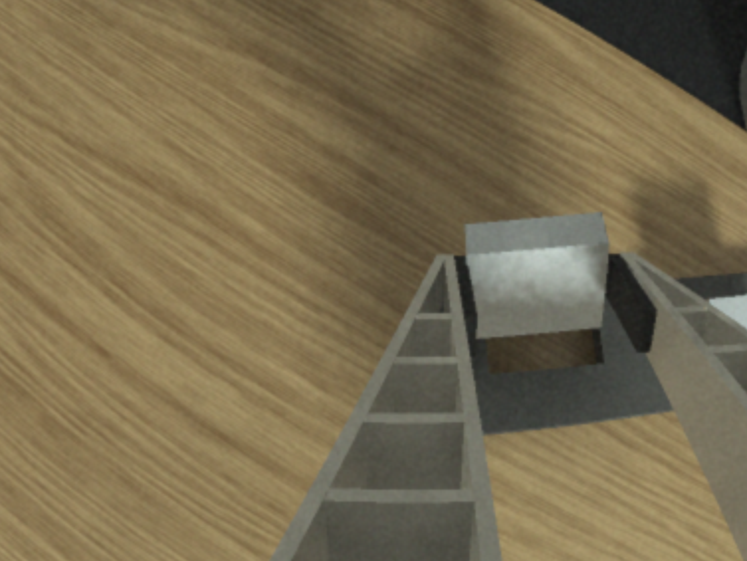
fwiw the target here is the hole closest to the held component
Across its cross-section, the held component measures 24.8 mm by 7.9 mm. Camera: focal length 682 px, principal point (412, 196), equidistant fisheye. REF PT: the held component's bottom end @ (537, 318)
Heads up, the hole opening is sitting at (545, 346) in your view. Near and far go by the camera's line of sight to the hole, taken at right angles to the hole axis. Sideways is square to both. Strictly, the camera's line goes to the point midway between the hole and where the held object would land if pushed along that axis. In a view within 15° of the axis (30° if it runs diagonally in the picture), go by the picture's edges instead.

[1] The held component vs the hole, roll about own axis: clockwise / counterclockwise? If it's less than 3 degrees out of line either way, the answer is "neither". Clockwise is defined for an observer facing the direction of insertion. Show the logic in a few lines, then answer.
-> Across its leading end, its midline runs from (476, 323) to (598, 312)
Matched to the hole, that would run from (476, 328) to (596, 307)
So it's rolled about 6° clockwise
=> Clockwise
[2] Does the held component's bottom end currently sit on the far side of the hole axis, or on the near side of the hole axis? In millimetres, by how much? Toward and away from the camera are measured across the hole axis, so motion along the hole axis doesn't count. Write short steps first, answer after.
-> Leading end at (537, 318), hole at (545, 346)
Gap along the axis ≈ 14.4 mm
Pushed straight in, it lands at (517, 332)
Its miss has a component of 17.3 px to the near side
Scale that way ≈ 4.24 px/mm
Offset = 17.3 / 4.24 = 4.1 mm
=> 4.1 mm to the near side
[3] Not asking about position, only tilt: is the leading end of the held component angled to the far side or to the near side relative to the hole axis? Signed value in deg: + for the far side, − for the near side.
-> 2
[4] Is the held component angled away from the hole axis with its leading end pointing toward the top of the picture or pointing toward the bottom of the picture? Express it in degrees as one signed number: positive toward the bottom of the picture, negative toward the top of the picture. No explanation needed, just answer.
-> 30
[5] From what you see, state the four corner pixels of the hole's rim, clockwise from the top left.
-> (484, 327), (598, 319), (604, 363), (489, 374)
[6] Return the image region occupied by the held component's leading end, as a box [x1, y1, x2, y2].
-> [475, 297, 601, 339]
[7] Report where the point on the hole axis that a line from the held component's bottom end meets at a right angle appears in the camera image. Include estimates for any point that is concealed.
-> (568, 333)
